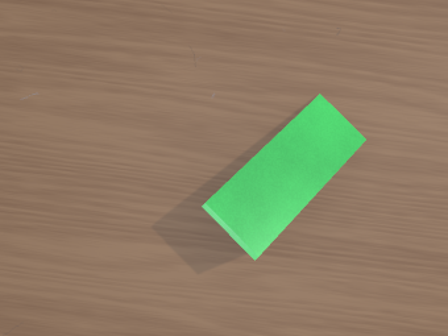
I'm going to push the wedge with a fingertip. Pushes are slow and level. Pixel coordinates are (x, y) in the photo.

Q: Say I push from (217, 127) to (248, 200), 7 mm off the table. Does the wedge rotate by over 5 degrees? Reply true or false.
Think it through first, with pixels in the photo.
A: In the photo, it goes mostly down.
The center of mass is at (272, 187).
The push's line passes left of the center of mass.
Pushing down, left of the center of mass, turns it counterclockwise.
Answer: true
